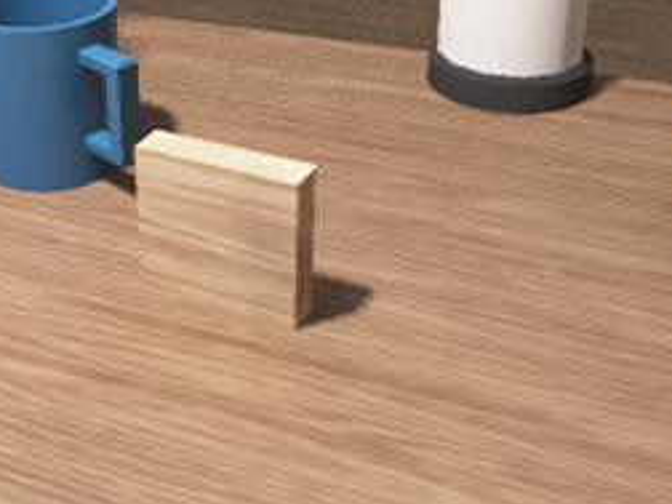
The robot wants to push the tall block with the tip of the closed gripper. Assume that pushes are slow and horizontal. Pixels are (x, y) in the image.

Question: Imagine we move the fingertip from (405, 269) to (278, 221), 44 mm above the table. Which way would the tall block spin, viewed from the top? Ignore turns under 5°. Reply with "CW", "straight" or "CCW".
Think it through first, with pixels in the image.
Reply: In the image, it goes mostly left.
The center of mass is at (223, 228). Projected to the push's height, it's at (223, 201).
The push's line passes through the center of mass.
Pushing left, through the center of mass, slides it with almost no turn.
Answer: straight
